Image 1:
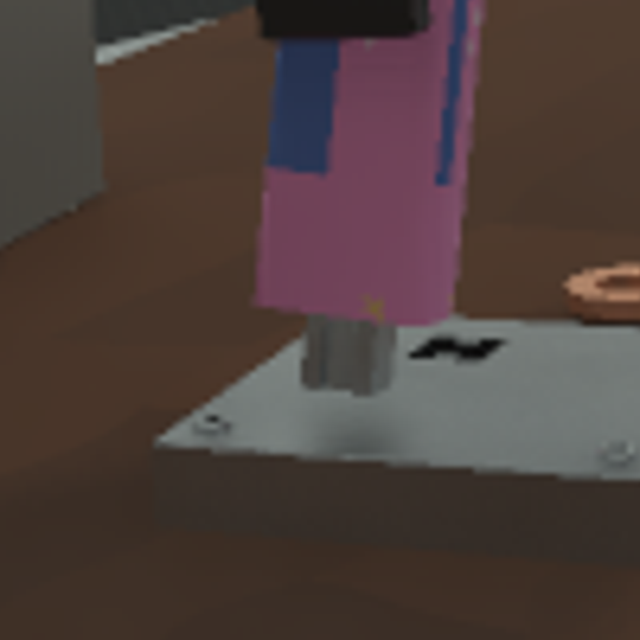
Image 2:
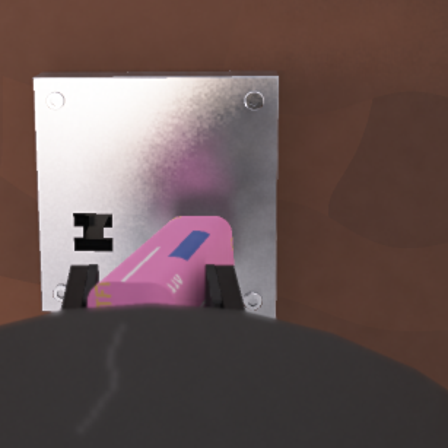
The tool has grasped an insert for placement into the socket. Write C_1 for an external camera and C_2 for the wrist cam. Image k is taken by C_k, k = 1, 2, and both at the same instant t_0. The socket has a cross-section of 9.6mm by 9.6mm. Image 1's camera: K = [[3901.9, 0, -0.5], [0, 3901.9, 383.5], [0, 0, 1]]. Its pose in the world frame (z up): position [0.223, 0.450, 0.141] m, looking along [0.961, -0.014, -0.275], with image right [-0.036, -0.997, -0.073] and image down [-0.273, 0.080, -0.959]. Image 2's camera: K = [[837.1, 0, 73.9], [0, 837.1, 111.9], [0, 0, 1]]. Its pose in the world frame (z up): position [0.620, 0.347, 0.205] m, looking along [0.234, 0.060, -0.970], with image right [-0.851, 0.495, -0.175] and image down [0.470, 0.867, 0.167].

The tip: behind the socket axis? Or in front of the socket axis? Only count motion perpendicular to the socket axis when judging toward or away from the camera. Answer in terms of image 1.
in front

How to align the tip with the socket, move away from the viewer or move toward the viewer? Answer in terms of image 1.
away

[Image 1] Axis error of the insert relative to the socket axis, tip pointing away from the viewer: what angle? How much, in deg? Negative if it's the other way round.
-7

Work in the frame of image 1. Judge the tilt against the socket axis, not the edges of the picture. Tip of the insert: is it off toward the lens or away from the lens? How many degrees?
Toward the lens, 7°

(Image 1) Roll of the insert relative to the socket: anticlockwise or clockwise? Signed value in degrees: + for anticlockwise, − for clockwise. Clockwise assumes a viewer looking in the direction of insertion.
4

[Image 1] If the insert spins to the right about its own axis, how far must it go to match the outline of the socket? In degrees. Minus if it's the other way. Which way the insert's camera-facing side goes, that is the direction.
-4

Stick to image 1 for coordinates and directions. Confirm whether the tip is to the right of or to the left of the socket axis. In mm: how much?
13 mm left

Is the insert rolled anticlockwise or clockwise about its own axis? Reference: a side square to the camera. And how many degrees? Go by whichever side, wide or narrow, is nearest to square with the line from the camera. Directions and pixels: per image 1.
Unclear from this view: somewhere between 33° clockwise and 8° anticlockwise. I'd look again from closer, or from another side.
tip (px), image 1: (345,388)
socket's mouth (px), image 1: (456,349)
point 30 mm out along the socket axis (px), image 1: (446,107)
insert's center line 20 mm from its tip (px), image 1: (362,217)
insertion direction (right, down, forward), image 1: [0.07, 0.96, 0.27]
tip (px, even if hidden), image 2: (208,252)
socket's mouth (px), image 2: (93,232)
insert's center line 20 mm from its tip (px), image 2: (190,275)
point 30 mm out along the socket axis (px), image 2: (71,276)
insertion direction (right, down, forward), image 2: [0.17, -0.17, 0.97]
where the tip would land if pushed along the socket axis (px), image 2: (208,248)
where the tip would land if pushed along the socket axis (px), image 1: (346,412)
